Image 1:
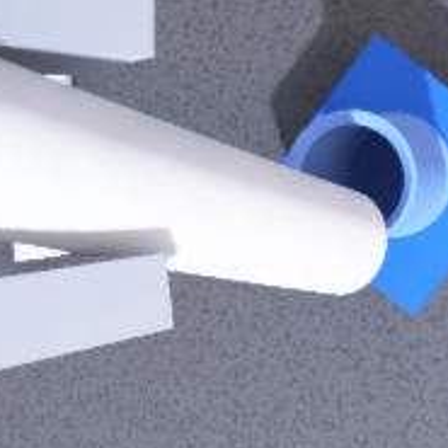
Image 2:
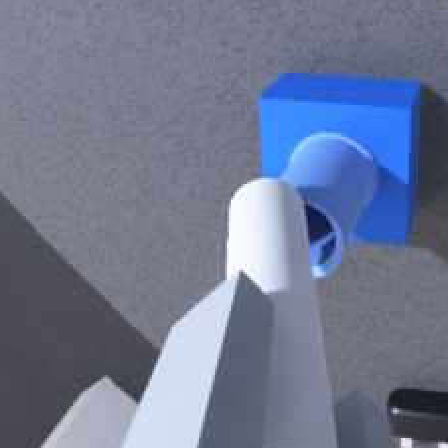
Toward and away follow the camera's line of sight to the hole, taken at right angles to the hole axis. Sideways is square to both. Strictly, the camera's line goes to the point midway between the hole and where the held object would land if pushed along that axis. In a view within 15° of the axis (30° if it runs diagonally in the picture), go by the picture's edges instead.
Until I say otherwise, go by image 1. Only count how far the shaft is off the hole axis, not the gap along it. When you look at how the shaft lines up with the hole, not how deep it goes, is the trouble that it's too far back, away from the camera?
Yes
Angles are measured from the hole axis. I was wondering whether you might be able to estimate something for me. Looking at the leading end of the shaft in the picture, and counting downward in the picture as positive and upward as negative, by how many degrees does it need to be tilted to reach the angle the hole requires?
-16.3°
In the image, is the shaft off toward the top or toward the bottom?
Bottom
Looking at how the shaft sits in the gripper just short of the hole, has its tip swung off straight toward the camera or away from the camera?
Its tip has swung 13.6° toward the camera.
